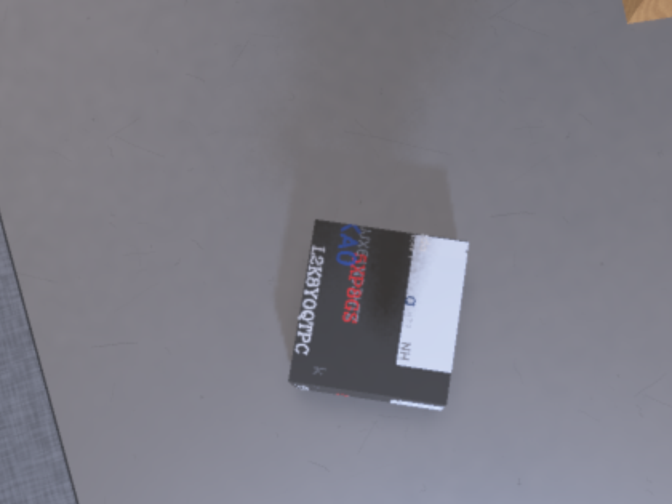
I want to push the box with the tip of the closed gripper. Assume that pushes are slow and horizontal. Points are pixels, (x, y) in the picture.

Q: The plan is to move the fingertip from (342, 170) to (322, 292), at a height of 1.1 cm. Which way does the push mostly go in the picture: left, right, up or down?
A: down

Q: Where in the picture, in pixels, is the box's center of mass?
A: (379, 317)

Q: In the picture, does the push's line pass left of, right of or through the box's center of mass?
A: Left of it

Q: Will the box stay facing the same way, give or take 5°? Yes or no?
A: No
